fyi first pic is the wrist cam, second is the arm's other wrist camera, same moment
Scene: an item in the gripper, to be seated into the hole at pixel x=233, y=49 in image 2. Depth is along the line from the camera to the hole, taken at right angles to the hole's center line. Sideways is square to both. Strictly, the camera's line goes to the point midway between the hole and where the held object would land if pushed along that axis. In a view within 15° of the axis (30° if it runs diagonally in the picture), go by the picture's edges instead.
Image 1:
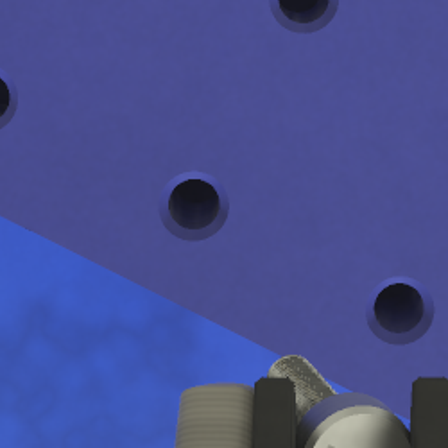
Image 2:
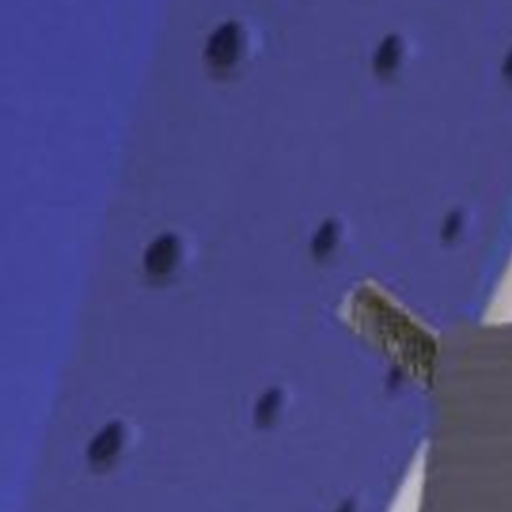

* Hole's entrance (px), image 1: (193, 206)
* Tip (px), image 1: (290, 380)
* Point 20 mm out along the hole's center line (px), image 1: (187, 261)
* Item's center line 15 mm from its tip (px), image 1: (336, 438)
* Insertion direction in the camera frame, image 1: [-0.09, -0.03, 1.00]
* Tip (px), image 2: (356, 298)
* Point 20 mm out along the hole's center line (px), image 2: (383, 149)
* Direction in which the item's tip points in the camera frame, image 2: [-0.75, -0.55, 0.35]
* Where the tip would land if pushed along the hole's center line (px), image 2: (171, 157)
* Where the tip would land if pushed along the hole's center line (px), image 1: (280, 290)
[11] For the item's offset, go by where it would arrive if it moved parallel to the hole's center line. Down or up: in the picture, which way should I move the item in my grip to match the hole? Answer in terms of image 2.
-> up
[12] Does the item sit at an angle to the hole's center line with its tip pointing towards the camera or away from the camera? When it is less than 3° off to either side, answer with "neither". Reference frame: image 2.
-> Towards
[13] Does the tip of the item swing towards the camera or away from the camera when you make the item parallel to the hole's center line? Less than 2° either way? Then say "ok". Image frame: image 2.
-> Away
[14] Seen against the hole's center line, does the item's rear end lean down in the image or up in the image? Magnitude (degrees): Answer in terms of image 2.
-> Down, 2°
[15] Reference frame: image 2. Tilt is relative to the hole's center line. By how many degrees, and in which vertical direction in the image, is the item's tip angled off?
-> 2° up
